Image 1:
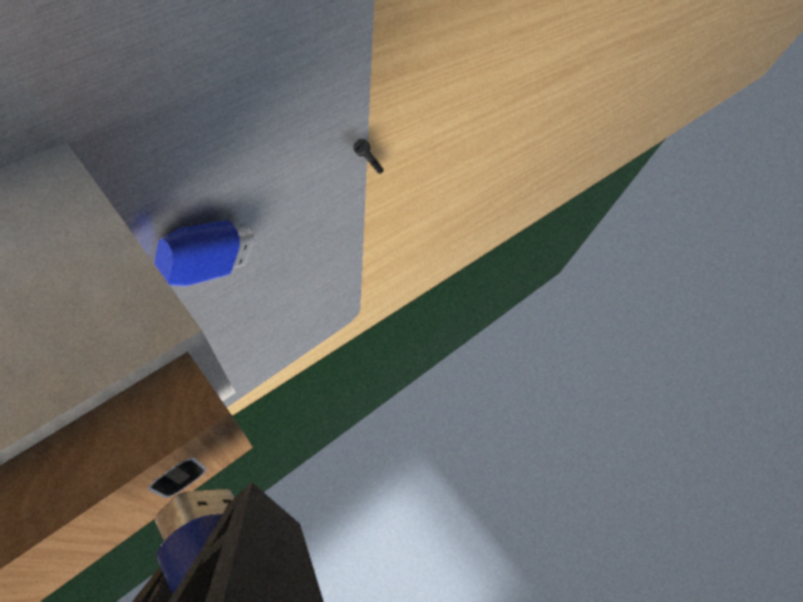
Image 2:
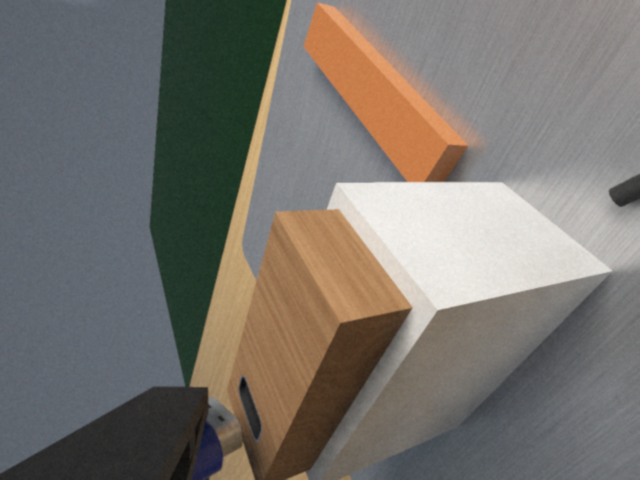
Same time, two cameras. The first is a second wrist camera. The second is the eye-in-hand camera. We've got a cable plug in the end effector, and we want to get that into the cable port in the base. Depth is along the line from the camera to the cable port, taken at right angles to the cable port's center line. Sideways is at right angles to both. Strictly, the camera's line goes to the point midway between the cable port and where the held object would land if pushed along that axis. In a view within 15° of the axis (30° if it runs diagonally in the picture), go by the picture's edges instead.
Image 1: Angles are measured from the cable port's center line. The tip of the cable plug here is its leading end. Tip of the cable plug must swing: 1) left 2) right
1
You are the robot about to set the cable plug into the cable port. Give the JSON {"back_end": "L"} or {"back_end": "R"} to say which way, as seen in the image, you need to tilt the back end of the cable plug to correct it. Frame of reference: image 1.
{"back_end": "R"}
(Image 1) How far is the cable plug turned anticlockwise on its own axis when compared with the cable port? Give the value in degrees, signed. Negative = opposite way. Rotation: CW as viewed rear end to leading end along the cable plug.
30
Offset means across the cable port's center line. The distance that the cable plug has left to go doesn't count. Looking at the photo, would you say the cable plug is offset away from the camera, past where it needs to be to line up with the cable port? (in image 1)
No
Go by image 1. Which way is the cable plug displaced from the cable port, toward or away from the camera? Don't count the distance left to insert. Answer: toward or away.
toward
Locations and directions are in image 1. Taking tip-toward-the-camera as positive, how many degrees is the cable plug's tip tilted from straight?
-11 degrees
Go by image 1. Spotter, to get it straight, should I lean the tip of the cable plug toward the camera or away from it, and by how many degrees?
Toward the camera, 11°
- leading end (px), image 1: [194, 503]
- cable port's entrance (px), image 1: [179, 478]
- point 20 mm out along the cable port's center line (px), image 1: [236, 569]
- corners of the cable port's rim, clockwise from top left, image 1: [146, 486], [189, 457], [206, 471], [170, 497]
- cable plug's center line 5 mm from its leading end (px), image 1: [206, 526]
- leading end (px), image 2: [226, 420]
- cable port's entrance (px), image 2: [249, 407]
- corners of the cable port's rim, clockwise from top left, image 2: [243, 373], [262, 427], [256, 443], [238, 390]
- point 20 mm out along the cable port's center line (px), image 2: [163, 433]
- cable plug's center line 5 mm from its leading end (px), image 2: [207, 430]
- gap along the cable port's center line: 6 mm
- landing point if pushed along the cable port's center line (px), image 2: [251, 413]
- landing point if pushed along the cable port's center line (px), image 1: [177, 476]
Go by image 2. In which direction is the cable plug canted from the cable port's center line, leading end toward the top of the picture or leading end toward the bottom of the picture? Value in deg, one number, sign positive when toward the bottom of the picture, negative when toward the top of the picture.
-9
